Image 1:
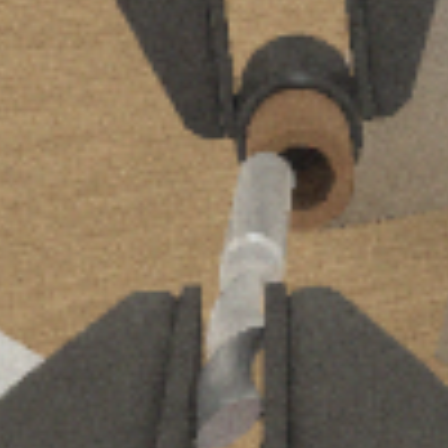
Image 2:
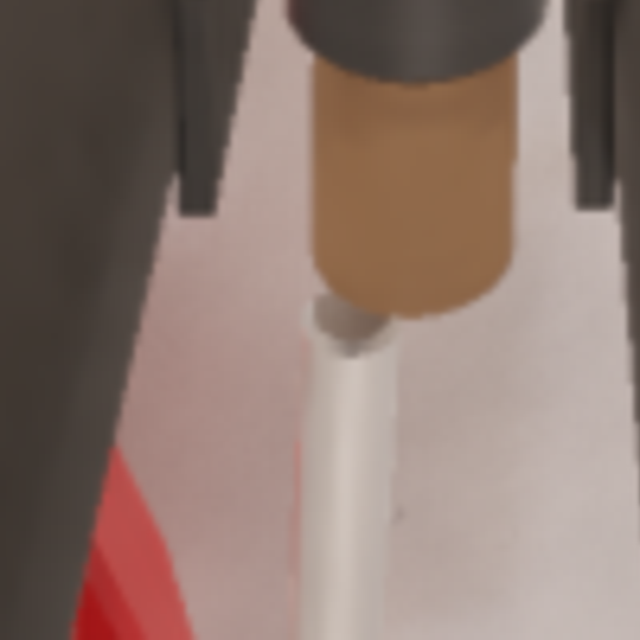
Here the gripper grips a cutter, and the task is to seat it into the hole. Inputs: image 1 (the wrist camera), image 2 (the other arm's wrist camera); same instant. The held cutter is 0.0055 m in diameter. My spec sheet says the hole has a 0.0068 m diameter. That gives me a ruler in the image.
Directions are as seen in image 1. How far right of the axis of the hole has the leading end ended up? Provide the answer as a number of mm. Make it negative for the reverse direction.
-3.4
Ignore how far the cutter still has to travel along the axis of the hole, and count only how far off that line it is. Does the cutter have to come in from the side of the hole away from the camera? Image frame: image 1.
No
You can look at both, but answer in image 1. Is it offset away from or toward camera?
Toward
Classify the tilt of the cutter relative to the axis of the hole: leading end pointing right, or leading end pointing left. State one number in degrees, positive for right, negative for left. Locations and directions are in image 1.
+2
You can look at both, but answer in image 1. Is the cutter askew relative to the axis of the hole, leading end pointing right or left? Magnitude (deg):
right, 2°
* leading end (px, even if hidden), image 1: [265, 177]
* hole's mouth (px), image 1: [300, 178]
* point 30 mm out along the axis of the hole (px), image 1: [304, 279]
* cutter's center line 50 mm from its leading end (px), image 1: [235, 380]
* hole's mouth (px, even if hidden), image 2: [413, 251]
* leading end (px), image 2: [351, 312]
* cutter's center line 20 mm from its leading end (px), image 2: [336, 601]
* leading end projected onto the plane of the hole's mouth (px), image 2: [352, 268]
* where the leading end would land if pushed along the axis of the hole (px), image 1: [266, 169]
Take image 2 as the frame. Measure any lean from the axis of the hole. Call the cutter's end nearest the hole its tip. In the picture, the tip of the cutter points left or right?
right
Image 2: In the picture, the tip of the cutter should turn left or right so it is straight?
left
